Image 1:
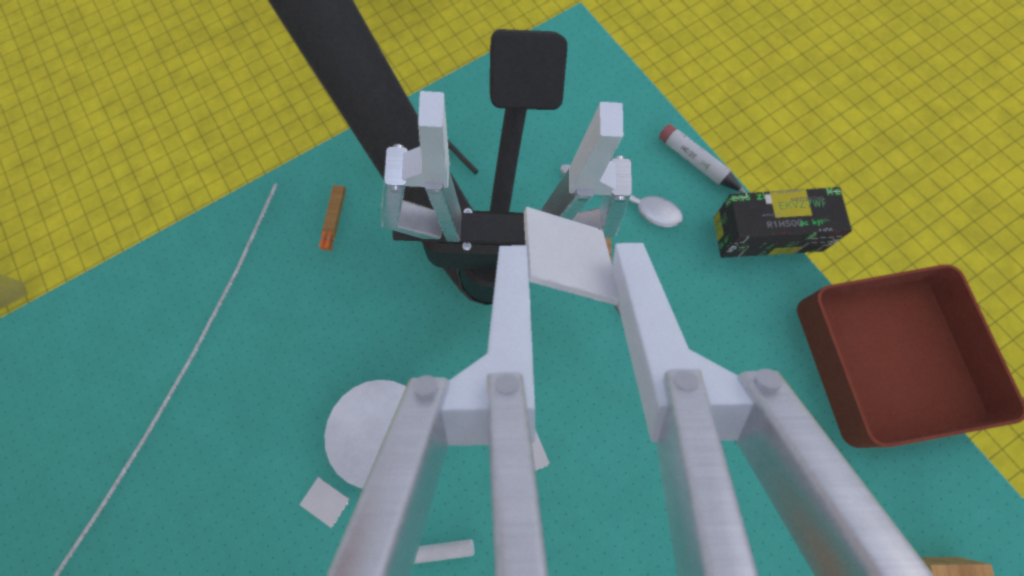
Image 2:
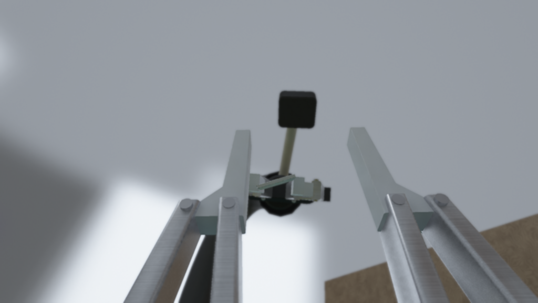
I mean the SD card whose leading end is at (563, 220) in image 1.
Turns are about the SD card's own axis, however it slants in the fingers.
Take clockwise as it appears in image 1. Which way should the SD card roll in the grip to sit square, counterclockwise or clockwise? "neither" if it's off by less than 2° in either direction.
Counterclockwise

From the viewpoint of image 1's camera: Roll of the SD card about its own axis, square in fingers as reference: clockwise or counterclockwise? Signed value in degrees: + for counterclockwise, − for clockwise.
-21

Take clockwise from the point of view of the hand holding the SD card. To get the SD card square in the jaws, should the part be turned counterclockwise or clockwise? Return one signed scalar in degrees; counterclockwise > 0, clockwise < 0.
21

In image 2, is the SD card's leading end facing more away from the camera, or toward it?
Toward
